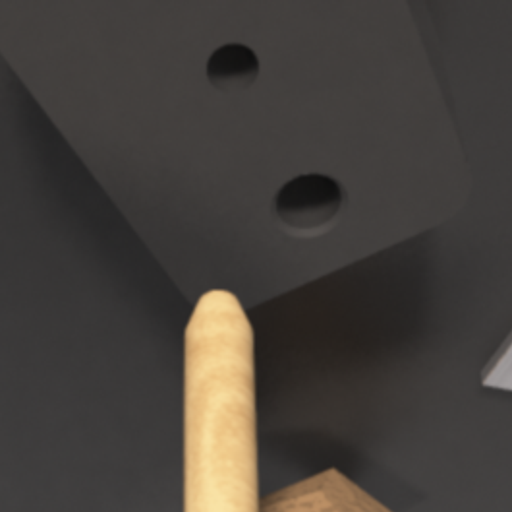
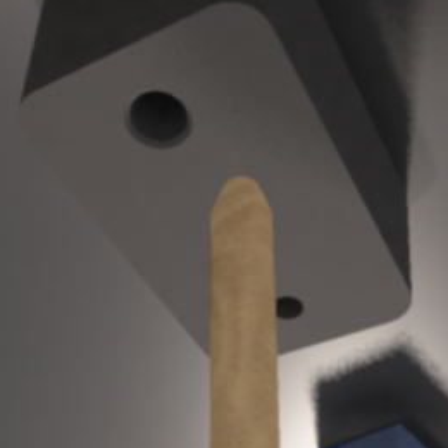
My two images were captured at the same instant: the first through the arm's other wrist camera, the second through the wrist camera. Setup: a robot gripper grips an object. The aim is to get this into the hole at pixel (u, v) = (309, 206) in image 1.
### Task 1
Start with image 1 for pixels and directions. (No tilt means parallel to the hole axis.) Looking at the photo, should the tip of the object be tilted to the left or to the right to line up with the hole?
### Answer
To the left.

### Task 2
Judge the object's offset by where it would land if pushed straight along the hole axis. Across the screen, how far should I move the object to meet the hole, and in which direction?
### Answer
12.2 mm to the right

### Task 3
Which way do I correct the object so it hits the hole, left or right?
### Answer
right

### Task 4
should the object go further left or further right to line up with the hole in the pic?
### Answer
further right

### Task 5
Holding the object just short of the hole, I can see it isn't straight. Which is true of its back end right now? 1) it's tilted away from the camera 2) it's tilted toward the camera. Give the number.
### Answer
2

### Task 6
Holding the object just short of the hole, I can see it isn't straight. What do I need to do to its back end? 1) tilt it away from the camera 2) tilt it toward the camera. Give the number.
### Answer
1

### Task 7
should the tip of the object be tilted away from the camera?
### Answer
no
